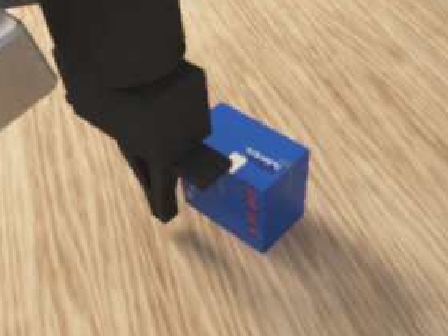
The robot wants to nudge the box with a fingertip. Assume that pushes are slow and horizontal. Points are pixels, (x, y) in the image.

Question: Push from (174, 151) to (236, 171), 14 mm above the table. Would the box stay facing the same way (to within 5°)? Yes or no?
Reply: No
